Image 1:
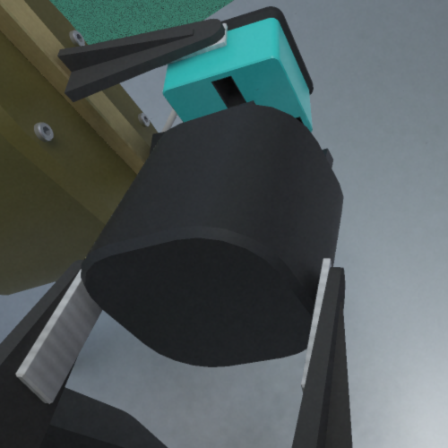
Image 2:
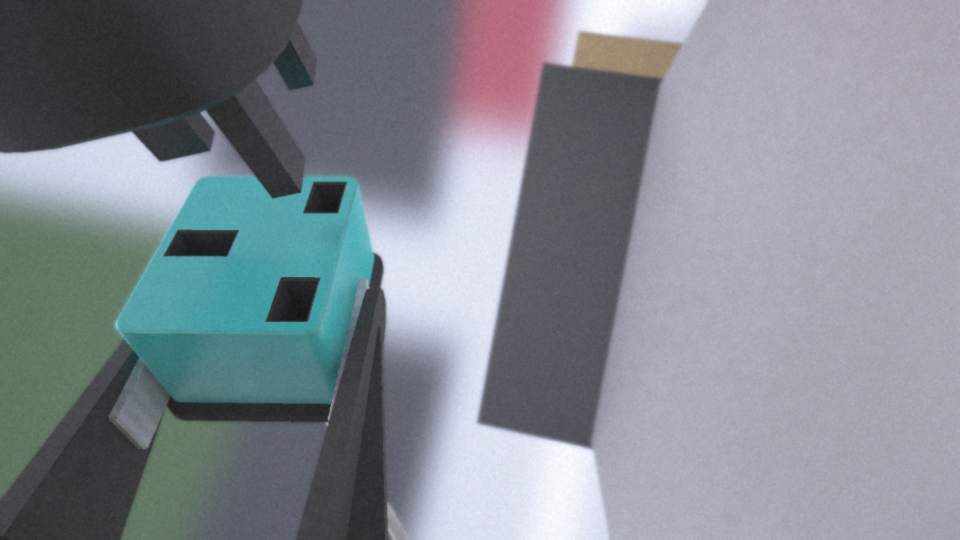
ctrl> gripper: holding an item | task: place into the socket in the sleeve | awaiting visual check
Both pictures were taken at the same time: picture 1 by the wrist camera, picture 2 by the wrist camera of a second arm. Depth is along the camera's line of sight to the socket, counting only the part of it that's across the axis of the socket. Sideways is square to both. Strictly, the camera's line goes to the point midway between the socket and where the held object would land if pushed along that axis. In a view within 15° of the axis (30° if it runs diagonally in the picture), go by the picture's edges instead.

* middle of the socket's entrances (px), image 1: (242, 113)
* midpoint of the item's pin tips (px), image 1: (268, 137)
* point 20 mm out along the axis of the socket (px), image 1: (240, 162)
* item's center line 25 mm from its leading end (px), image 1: (246, 198)
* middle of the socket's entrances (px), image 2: (250, 243)
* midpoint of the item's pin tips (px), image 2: (237, 138)
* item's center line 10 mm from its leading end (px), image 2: (195, 82)
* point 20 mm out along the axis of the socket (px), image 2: (201, 132)
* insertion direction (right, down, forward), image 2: [0.01, 0.67, 0.74]
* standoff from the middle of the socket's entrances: 14 mm
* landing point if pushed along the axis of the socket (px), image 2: (264, 208)
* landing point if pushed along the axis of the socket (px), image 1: (268, 105)
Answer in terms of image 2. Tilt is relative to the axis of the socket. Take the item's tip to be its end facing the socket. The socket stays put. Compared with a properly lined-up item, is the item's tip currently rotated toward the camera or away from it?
The tip is rotated 3° away from the camera.
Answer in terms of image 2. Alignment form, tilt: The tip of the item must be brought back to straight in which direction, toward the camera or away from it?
The tip must be brought back 3° toward the camera.
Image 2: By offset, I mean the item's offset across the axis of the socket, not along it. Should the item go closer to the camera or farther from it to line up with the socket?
Closer
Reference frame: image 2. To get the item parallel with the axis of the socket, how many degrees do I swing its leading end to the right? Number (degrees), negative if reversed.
-13
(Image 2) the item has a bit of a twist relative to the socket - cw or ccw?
ccw
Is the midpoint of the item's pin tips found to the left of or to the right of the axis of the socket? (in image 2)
right
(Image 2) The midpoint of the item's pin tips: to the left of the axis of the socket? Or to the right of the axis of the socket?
right
